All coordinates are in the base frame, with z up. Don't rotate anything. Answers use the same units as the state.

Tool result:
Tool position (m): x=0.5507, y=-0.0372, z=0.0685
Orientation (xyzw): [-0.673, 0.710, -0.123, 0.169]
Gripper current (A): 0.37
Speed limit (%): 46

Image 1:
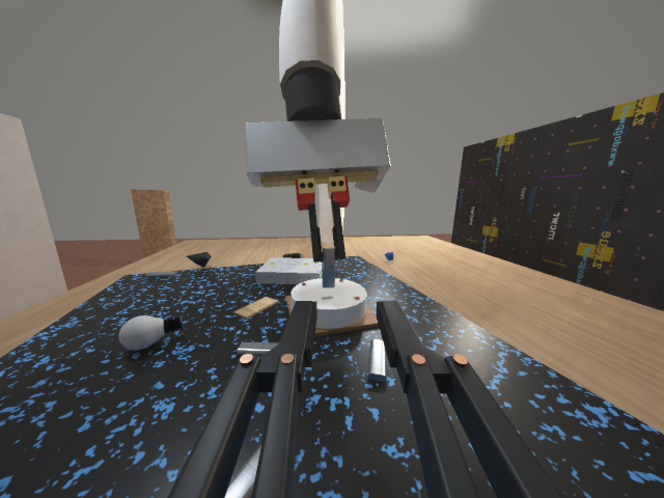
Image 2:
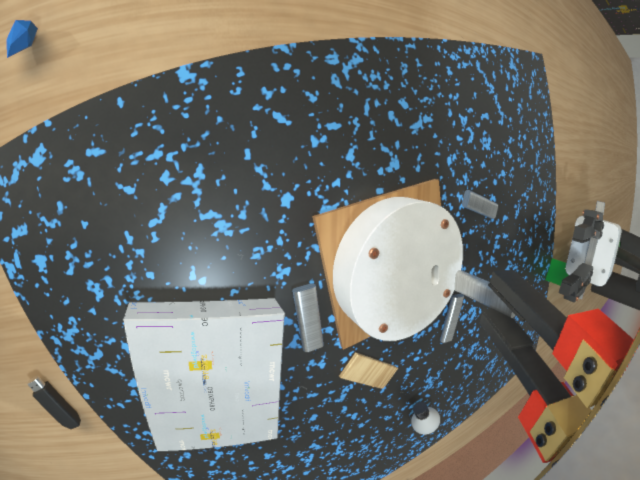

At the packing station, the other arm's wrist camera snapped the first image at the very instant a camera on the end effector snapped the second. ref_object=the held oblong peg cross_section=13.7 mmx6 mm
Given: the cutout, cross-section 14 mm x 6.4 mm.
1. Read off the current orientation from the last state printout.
[-0.673, 0.710, -0.123, 0.169]

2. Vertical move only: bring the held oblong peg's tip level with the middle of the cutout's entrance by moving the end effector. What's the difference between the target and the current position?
x=0.0000, y=0.0000, z=-0.0152
